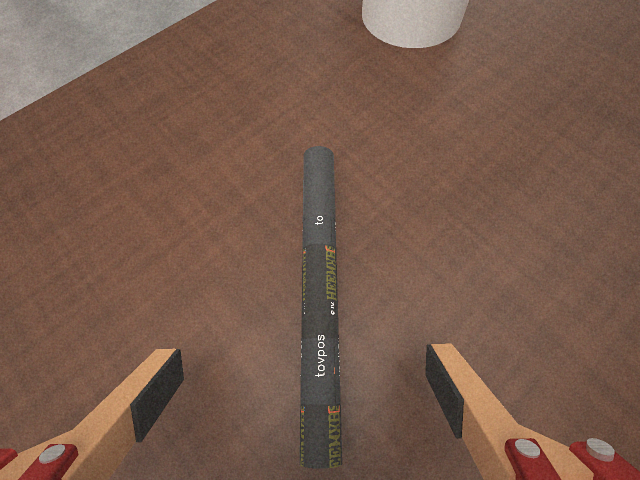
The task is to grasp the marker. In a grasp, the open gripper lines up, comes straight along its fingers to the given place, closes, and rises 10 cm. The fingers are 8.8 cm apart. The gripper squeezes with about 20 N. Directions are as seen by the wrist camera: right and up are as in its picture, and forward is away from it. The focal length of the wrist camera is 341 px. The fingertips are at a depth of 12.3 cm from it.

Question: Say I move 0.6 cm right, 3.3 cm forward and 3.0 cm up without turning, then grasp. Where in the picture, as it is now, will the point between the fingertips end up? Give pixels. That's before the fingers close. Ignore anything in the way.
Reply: [319, 270]

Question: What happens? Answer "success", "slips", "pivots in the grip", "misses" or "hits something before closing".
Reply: success

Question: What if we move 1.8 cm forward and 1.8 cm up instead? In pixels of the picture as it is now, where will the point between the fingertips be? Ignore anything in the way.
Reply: [305, 302]

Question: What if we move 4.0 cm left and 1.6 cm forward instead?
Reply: [206, 348]
